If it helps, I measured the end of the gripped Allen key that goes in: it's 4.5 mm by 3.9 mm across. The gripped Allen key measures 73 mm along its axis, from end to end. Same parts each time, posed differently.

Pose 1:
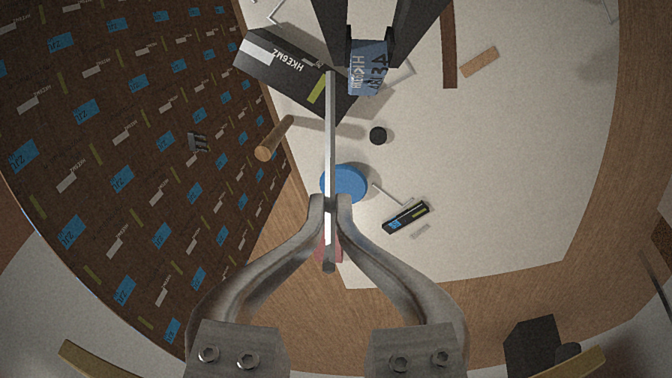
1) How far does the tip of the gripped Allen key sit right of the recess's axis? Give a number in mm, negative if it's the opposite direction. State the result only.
-16.2
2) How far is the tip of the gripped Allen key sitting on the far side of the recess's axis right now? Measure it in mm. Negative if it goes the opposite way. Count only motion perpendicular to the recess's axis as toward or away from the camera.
-12.2
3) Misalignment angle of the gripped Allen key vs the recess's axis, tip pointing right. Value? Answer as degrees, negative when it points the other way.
0
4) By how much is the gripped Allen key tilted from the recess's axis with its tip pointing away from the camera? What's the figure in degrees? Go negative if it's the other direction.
0
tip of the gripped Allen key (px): (330, 72)

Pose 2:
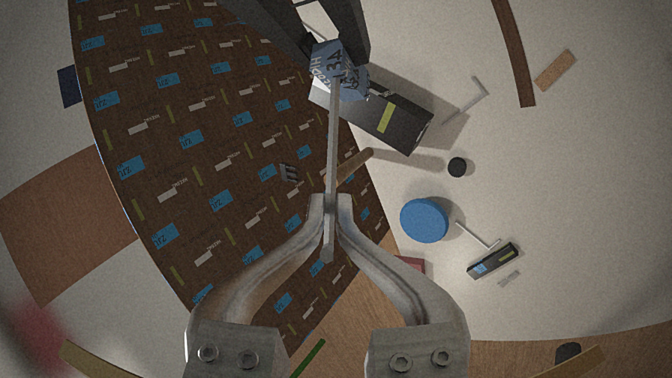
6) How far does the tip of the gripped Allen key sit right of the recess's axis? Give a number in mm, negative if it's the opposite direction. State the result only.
-1.2
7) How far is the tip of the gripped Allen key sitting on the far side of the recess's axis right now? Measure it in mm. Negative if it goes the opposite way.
-2.8
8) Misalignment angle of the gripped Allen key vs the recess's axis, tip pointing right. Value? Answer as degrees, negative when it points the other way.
-2
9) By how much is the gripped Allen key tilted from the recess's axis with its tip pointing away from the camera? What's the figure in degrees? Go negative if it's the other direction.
0
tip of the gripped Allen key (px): (335, 79)

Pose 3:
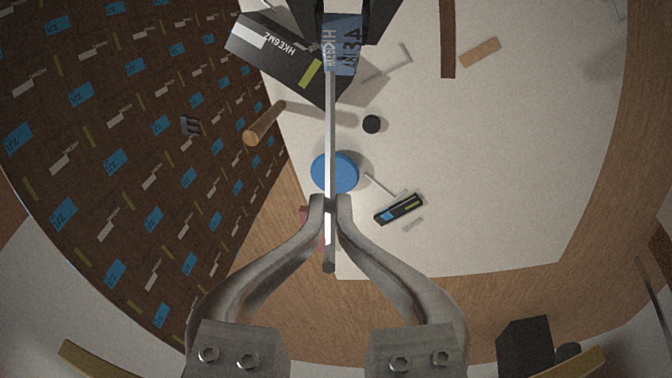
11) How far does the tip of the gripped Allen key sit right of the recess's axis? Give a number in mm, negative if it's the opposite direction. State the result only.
-4.7
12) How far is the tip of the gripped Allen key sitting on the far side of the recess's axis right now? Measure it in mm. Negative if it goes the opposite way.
0.0
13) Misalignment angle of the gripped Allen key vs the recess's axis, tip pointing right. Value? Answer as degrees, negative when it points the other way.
-2
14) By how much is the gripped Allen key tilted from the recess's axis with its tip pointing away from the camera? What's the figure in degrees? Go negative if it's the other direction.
2
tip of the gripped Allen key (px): (330, 72)

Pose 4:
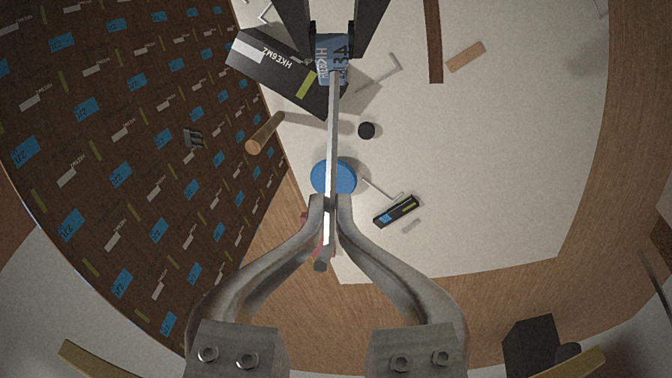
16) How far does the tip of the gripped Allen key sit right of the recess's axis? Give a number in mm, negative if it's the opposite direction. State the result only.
0.7
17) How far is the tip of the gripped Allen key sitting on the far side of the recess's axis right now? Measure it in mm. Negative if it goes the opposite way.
-20.7
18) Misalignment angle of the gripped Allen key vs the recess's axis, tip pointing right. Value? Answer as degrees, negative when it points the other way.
2
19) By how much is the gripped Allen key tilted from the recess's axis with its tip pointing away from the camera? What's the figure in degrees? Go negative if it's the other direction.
0
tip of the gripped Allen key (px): (335, 72)
